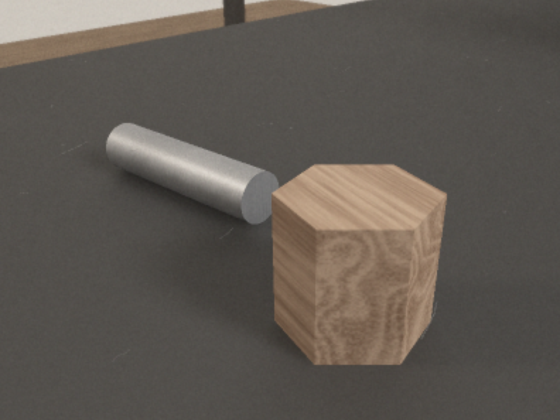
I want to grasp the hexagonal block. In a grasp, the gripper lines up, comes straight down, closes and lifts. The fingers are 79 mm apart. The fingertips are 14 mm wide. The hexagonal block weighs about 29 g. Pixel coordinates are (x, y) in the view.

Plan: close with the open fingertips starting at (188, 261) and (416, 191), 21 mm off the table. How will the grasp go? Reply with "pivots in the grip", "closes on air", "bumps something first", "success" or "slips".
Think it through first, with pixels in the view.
Way in: clear.
The fingers overlap it by 18 mm from their tips.
They meet a corner or a slope.
That's too steep for friction to hold.
Answer: slips
